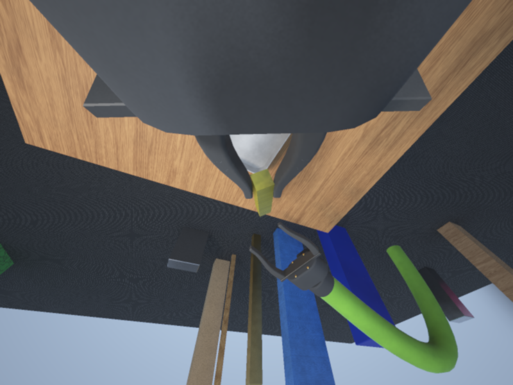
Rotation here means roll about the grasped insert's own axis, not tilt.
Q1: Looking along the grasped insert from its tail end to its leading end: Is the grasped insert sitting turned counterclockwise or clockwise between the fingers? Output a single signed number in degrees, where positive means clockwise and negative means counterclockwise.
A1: -20
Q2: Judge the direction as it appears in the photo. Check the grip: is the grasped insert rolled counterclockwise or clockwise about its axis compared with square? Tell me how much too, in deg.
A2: 20° counterclockwise
